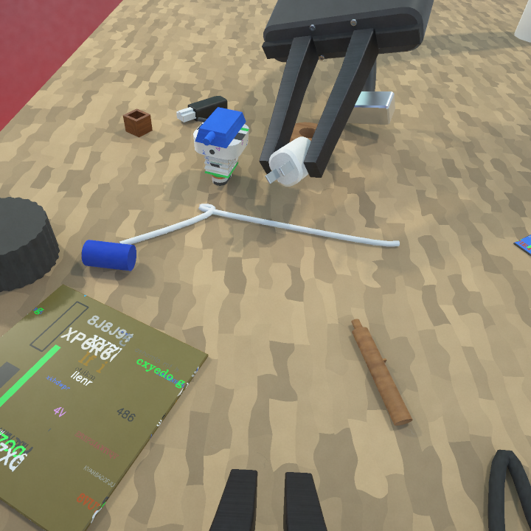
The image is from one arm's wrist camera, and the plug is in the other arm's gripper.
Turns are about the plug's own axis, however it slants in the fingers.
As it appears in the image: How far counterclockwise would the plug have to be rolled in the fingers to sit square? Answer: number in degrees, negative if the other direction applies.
-28

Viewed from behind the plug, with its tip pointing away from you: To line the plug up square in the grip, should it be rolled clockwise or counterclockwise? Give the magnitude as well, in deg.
counterclockwise, 28°
